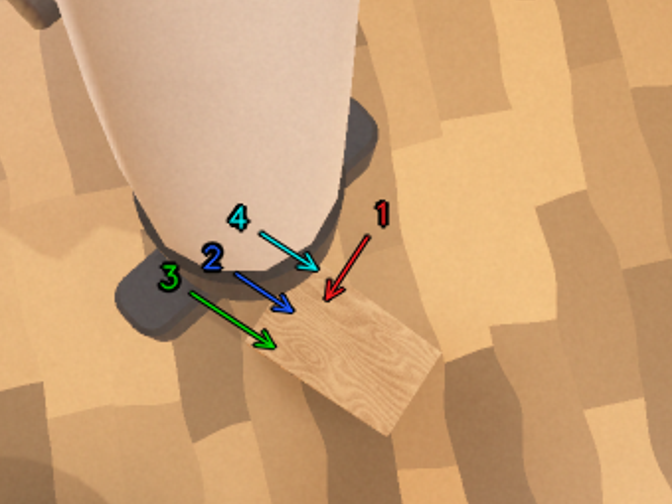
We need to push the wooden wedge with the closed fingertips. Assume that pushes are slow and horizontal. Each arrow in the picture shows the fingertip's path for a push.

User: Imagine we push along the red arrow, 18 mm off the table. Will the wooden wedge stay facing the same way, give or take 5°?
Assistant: No
